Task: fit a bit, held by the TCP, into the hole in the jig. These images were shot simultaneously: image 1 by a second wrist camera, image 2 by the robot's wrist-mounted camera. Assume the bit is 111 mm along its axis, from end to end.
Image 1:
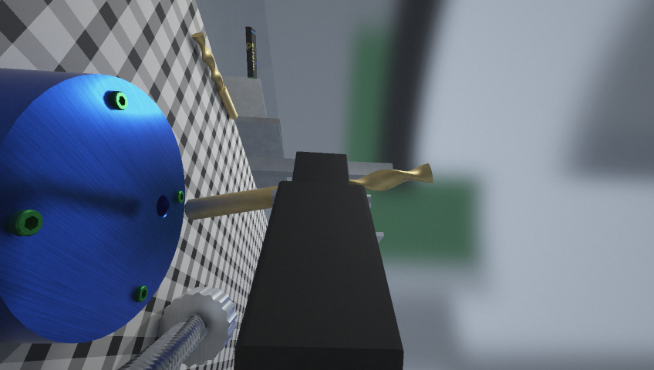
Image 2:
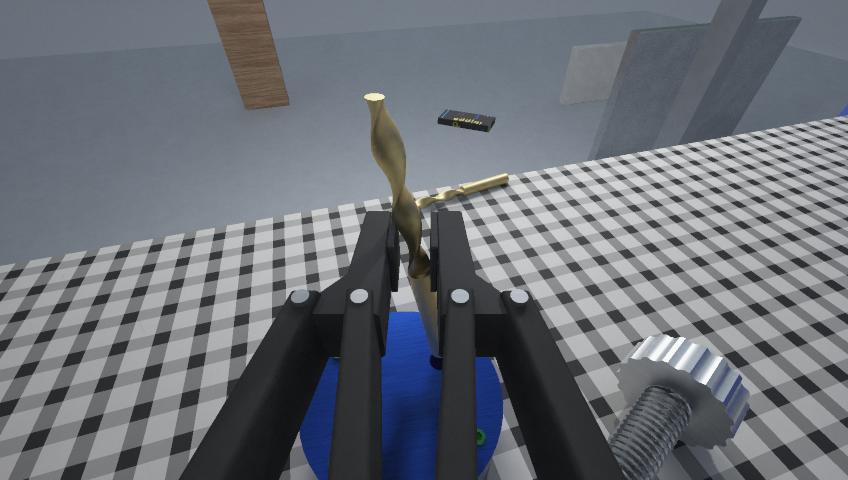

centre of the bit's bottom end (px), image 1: (189, 210)
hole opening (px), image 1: (163, 206)
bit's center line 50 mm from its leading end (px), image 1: (298, 193)
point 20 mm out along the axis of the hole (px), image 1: (208, 207)
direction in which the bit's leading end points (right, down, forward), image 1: [-0.99, 0.15, 0.00]
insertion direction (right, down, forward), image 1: [-1.00, -0.04, -0.06]
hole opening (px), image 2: (440, 360)
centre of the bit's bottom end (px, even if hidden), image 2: (441, 349)
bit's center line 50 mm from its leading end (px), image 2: (419, 267)
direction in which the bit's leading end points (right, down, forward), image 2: [0.19, 0.78, 0.60]
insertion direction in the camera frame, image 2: [0.01, 0.73, 0.68]
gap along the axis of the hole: 12 mm
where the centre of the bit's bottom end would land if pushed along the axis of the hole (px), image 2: (440, 363)
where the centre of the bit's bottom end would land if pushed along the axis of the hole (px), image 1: (161, 209)
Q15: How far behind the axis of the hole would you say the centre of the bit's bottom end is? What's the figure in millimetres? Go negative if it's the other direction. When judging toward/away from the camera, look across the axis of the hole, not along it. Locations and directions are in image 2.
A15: -2
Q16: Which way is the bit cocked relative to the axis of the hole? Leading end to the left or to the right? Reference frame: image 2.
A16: right
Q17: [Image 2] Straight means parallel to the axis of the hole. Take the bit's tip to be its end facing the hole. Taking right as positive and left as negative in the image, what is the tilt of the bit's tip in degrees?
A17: 10.7°
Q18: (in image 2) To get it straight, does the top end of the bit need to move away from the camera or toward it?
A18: Toward
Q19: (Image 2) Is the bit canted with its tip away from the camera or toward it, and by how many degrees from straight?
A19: Tip toward the camera, 4.5°
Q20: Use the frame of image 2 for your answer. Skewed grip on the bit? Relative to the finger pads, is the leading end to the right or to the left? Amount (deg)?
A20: right, 10.7°
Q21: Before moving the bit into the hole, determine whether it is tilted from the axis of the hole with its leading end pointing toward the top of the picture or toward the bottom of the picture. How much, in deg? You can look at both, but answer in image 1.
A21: down, 10.8°
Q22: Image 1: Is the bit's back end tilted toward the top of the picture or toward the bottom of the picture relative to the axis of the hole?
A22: up
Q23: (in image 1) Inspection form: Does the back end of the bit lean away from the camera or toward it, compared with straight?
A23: The back end leans 4.4° toward the camera.
